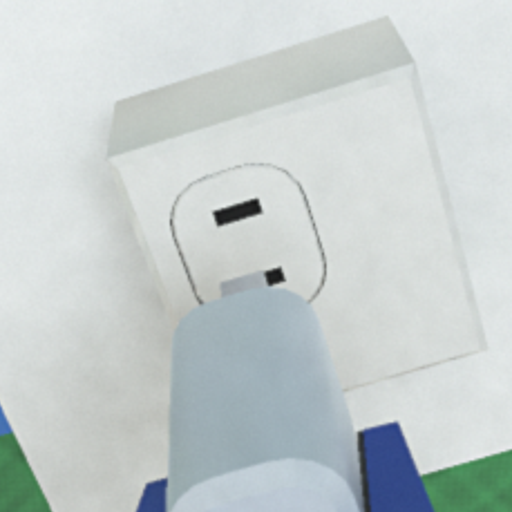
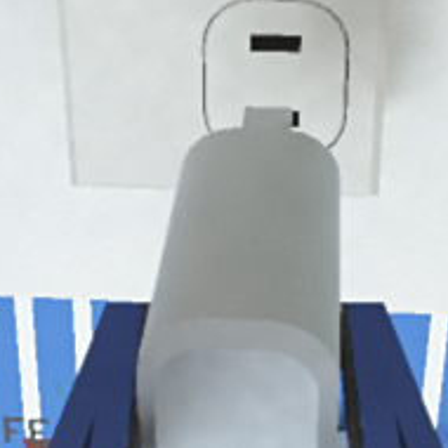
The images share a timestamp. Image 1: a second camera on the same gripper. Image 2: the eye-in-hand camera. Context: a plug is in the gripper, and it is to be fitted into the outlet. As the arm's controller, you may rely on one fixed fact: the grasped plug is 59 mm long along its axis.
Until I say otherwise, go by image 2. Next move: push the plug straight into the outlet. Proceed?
Yes. It's lined up and straight, so push it straight in.
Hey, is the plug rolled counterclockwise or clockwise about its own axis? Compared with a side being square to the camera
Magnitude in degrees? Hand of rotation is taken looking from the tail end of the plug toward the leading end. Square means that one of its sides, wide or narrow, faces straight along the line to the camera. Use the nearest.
counterclockwise, 5°
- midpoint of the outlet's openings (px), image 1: (249, 247)
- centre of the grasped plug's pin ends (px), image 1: (256, 317)
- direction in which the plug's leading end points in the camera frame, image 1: [-0.06, -0.46, 0.89]
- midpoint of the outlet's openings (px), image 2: (275, 81)
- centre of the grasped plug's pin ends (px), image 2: (268, 152)
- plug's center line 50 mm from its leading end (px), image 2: (242, 391)
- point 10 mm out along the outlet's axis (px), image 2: (271, 111)
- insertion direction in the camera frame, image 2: [0.07, -0.48, 0.88]
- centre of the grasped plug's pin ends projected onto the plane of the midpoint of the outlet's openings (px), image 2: (276, 79)
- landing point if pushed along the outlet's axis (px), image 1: (248, 249)
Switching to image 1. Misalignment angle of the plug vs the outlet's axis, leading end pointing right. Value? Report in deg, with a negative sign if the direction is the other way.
0
